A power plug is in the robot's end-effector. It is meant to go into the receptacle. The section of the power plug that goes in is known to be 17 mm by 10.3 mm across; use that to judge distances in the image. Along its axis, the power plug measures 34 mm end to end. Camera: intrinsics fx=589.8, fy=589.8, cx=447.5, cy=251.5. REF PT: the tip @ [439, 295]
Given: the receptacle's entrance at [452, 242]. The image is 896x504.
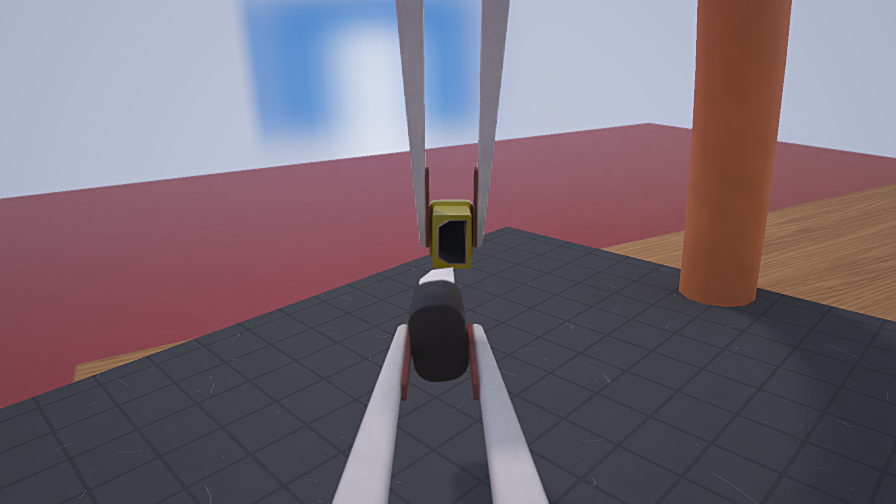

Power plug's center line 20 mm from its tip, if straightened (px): [439, 321]
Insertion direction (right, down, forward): [-0.01, -0.28, 0.96]
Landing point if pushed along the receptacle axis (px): [439, 247]
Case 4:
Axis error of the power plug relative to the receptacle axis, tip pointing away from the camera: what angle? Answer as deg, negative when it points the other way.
-0.1
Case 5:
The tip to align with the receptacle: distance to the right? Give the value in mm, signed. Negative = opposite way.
5.0
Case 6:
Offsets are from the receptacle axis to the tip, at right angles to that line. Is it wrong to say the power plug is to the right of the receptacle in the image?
Yes
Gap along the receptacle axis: 53.3 mm
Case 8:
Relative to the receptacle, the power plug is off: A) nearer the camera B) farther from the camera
B
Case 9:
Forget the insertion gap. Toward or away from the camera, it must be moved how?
Toward the camera
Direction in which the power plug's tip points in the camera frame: [-0.01, -0.29, 0.96]
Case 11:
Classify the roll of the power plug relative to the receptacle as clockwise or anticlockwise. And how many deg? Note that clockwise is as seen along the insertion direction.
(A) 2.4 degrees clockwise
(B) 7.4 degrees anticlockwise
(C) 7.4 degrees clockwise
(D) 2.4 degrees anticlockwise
B
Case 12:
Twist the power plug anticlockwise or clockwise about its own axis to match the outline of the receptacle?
Clockwise
